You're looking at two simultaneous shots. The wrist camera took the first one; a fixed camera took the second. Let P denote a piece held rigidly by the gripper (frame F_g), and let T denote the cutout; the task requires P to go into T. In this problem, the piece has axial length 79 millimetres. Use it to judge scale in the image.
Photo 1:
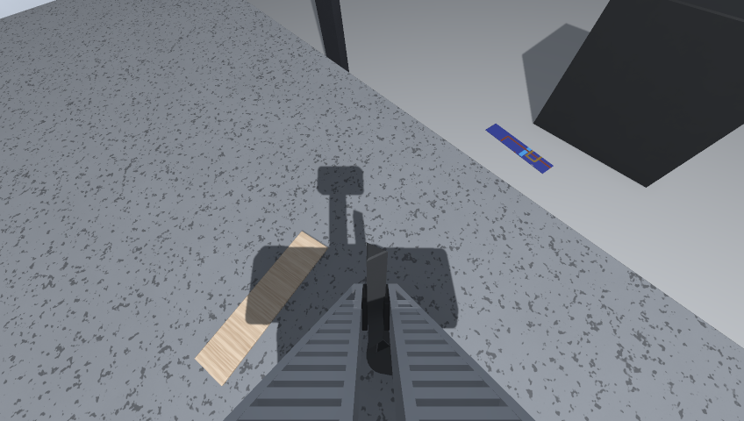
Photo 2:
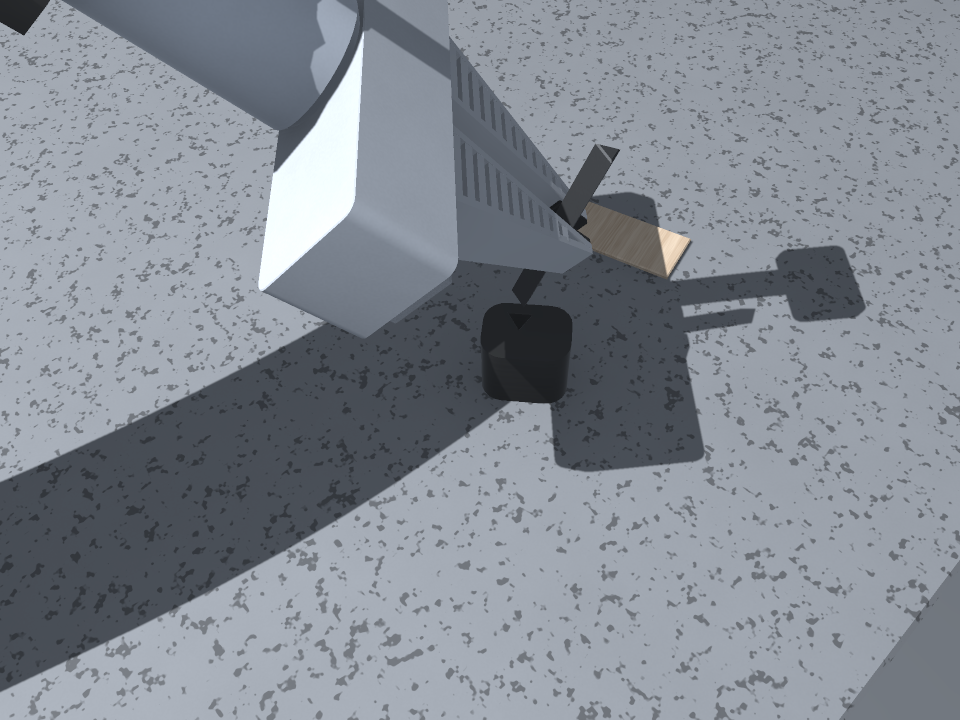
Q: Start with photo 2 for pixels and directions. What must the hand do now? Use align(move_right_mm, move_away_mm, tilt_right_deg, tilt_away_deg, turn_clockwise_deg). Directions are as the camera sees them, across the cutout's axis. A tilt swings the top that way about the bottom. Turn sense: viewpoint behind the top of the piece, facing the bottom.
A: align(-0.8, -4.7, -20, 1, 10)
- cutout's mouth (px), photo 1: (381, 344)
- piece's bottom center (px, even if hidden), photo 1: (373, 341)
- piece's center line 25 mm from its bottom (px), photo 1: (373, 320)
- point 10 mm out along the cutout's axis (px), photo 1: (381, 343)
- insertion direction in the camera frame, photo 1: [0.05, 0.49, 0.87]
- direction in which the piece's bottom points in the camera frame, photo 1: [0.00, 0.75, 0.66]
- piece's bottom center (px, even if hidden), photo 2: (522, 297)
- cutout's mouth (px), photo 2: (519, 318)
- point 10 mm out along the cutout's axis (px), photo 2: (520, 302)
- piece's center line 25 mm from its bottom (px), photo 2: (546, 257)
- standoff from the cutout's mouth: 7.4 mm
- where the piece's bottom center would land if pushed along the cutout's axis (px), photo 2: (522, 310)
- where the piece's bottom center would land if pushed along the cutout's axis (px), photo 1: (373, 341)
